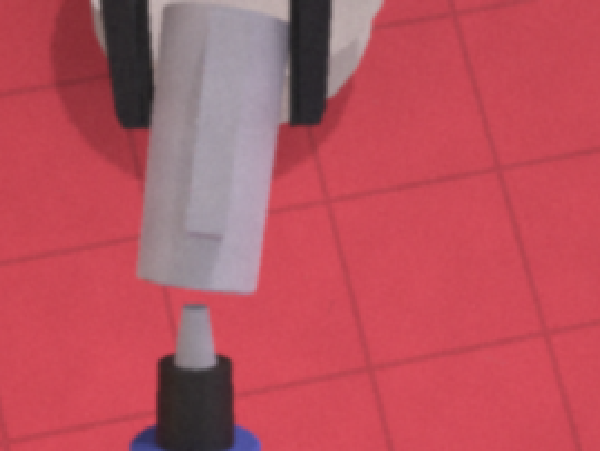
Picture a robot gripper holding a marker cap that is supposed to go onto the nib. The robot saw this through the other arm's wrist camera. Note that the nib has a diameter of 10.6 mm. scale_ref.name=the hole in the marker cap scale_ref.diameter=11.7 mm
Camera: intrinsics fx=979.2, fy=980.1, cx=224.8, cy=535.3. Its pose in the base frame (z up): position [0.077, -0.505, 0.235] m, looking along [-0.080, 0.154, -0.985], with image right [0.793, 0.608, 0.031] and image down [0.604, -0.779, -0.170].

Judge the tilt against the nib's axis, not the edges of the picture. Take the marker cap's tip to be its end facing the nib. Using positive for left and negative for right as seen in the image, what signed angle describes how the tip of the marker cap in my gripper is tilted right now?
7.1°

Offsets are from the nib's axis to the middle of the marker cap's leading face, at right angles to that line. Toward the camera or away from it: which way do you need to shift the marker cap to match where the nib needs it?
Toward

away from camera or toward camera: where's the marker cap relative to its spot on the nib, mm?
away from camera, 1.8 mm

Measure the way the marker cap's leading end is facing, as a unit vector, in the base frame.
[0.44, -0.76, -0.48]

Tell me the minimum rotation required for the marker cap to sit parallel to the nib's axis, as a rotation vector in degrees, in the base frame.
[10, 2, 6]

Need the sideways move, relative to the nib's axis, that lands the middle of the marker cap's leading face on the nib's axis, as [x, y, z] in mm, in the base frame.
[0.6, -0.9, 1.4]

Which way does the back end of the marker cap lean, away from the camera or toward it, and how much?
Away from the camera, 8.9 degrees.

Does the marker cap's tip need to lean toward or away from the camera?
It needs to lean away from the camera.
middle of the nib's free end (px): (195, 306)
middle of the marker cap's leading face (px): (196, 285)
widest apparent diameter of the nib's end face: 26 px
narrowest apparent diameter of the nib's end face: 7 px
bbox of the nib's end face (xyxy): [182, 303, 208, 309]
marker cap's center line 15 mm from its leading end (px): (211, 156)
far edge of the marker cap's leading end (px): (194, 280)
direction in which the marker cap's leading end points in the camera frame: [-0.13, 0.94, 0.32]
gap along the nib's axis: 2.2 mm
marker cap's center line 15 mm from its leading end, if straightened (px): (195, 155)
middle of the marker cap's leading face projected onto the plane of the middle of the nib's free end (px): (196, 302)
